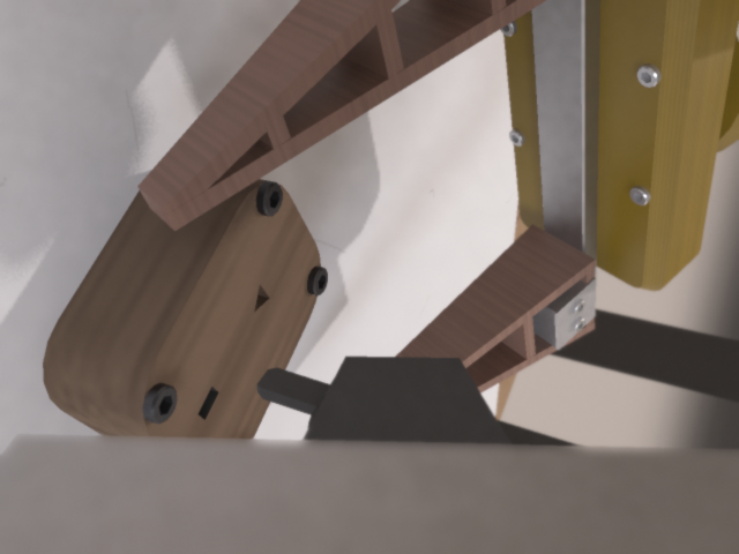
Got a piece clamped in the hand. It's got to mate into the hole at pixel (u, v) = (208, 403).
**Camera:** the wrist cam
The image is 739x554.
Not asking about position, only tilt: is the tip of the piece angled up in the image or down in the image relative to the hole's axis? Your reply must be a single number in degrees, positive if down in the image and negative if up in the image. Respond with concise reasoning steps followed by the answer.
Tip at [262, 380]
10 mm back along its center line: [322, 400]
If it were straight, that would be at [319, 398]
The difference has a component of 0.5 px down in the image
At about 6.85 px/mm, that's 0.5 / 6.85 = 0.1 mm
Its back end leans asin(0.1 / 10) = 1° that way, so its tip points up in the image
So: -1

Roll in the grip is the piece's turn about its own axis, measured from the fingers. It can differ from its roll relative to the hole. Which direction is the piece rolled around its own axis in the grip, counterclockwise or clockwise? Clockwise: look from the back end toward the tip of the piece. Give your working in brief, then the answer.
Across its tip, its midline runs from [257, 388] to [268, 373]
Square in the fingers, that would run from [257, 386] to [268, 375]
So it's rolled about 12° counterclockwise
So: Counterclockwise

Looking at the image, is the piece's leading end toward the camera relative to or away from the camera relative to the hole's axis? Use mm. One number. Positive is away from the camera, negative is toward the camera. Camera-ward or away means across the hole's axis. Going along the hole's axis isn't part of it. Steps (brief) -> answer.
Tip at [262, 380], hole at [208, 403]
Gap along the axis ≈ 16.0 mm
Pushed straight in, it lands at [178, 354]
Its miss has a component of 44.9 px toward the camera
Scale that way ≈ 3.29 px/mm
Offset = 44.9 / 3.29 = 13.6 mm
So: -13.6

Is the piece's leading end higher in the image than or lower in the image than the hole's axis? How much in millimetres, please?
Higher, 6.1 mm

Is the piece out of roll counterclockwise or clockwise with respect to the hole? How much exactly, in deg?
Clockwise, 25°

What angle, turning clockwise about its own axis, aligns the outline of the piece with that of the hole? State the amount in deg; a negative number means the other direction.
-25

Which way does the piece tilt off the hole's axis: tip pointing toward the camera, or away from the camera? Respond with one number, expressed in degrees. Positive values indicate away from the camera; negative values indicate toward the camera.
-6

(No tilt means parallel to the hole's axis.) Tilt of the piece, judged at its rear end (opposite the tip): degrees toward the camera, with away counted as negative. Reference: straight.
-6°

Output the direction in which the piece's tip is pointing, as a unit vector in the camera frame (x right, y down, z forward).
[-0.93, -0.25, 0.28]
